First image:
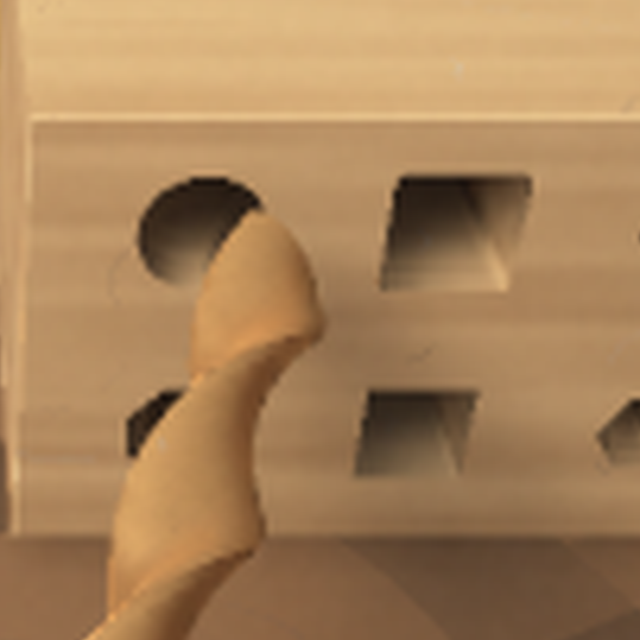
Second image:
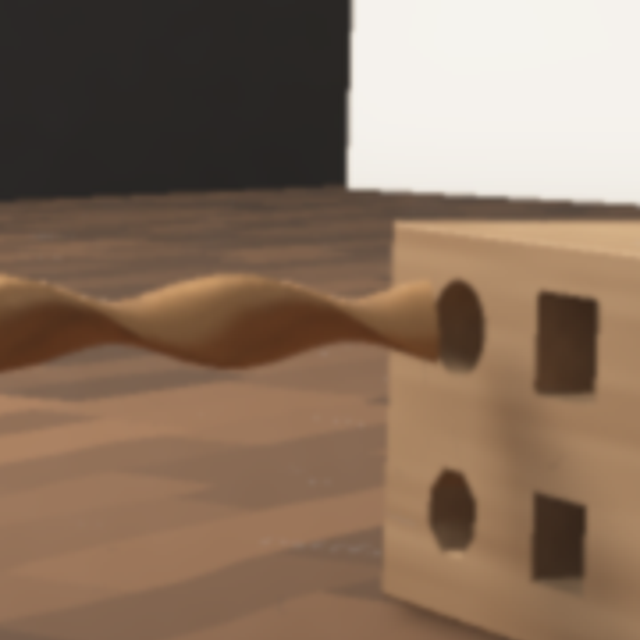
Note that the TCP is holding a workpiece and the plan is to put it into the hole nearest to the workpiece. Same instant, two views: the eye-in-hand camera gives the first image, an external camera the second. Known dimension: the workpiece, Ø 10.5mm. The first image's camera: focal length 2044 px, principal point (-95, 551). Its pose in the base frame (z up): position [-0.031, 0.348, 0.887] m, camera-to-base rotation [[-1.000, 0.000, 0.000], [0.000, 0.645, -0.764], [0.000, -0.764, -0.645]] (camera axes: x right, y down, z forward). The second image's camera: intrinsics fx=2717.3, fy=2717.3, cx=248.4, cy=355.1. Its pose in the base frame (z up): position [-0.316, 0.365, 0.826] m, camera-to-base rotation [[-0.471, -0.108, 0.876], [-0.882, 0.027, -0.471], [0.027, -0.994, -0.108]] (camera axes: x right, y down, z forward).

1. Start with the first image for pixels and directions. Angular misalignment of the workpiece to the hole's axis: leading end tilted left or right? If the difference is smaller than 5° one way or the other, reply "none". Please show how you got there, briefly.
Leading end at (279, 263)
30 mm back along its center line: (202, 485)
If it were straight, that would be at (338, 492)
The difference has a component of 130.6 px left
At about 14.35 px/mm, that's 130.6 / 14.35 = 9.1 mm
Its rear end leans asin(9.1 / 30) = 18° that way, so its leading end points right
Final answer: right
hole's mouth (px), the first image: (202, 234)
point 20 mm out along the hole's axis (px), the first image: (231, 371)
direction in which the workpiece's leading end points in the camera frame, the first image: [0.31, -0.63, 0.71]
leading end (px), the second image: (431, 320)
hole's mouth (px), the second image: (458, 328)
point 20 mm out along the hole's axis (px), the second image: (305, 332)
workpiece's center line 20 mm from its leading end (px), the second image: (253, 322)
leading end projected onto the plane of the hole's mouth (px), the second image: (484, 319)
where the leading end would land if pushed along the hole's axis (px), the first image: (267, 219)

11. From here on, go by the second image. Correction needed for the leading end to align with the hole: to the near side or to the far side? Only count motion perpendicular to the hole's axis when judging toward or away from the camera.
far side

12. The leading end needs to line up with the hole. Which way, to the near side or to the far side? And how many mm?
5.5 mm to the far side
